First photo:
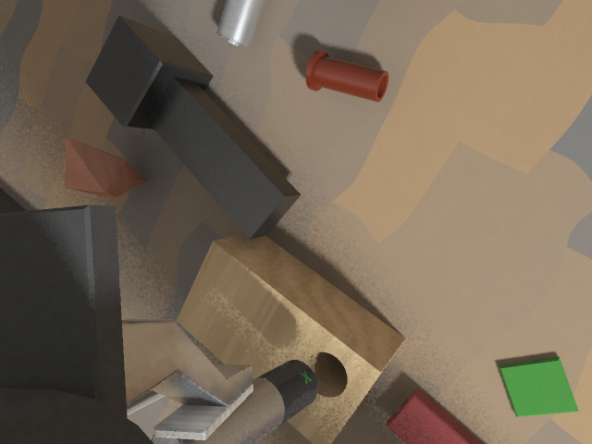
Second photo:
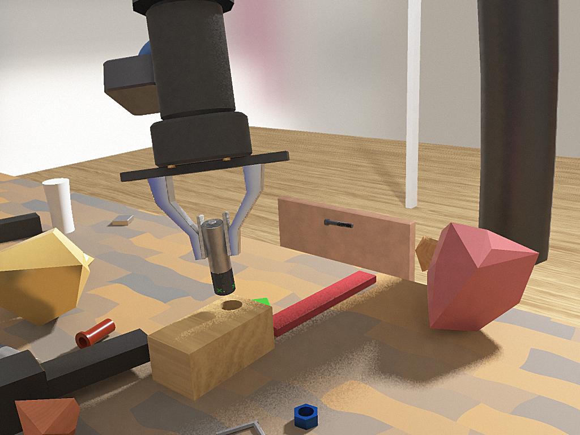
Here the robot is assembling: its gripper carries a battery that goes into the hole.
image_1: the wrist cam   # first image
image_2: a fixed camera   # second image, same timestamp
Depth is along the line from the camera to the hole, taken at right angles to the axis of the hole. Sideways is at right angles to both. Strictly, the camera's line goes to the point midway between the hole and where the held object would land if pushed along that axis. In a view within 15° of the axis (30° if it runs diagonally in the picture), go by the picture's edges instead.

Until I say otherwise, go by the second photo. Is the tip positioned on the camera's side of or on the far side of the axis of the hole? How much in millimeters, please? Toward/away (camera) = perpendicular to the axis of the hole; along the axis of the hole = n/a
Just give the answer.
camera's side, 2.7 mm
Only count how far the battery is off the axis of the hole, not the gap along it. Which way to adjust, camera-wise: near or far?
Far.
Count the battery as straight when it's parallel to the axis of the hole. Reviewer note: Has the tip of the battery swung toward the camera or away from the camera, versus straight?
The tip has swung 6° away from the camera.
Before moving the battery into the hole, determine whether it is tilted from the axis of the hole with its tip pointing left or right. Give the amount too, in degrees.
right, 5 degrees
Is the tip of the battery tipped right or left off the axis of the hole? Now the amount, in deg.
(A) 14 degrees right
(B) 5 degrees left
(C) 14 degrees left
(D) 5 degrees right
D
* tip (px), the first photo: (299, 382)
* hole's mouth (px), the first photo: (325, 374)
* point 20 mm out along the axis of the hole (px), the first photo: (298, 402)
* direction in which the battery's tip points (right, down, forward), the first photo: [0.57, -0.05, 0.82]
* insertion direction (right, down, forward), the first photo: [0.46, -0.11, 0.88]
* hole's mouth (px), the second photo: (230, 305)
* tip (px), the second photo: (225, 290)
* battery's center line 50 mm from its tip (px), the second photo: (212, 223)
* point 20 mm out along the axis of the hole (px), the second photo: (228, 278)
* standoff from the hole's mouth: 12.5 mm
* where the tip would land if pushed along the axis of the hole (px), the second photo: (226, 307)
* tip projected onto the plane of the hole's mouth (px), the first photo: (316, 366)
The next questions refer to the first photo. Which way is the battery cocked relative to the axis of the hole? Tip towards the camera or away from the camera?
towards
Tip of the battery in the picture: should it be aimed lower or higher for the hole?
higher
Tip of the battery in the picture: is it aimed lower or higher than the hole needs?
lower
